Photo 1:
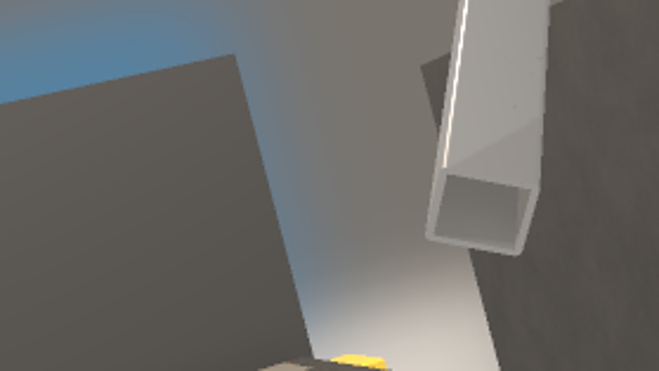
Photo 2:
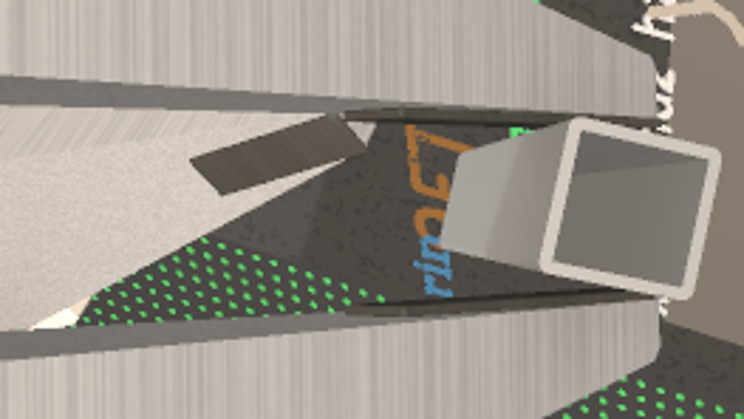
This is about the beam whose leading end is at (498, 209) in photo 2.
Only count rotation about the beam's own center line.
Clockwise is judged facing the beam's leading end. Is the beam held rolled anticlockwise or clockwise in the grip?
Anticlockwise
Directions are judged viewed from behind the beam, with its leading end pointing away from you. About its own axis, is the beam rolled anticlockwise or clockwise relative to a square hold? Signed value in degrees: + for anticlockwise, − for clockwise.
-13.0
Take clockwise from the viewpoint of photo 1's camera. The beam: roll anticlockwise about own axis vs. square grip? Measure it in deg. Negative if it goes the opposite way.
13.0
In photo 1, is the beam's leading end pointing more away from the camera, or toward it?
Toward
